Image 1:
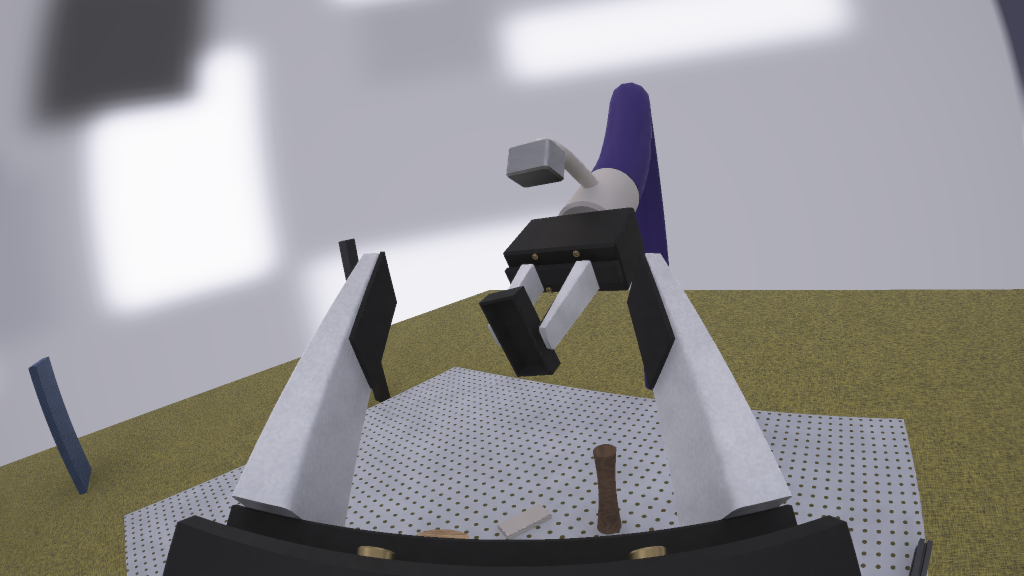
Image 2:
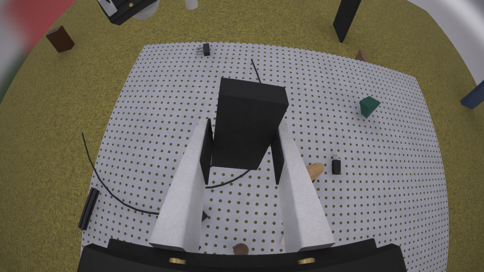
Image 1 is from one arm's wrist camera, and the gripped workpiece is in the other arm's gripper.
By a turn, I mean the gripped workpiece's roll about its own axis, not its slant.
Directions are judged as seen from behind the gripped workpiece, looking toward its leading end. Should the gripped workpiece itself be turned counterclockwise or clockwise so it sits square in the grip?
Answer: counterclockwise
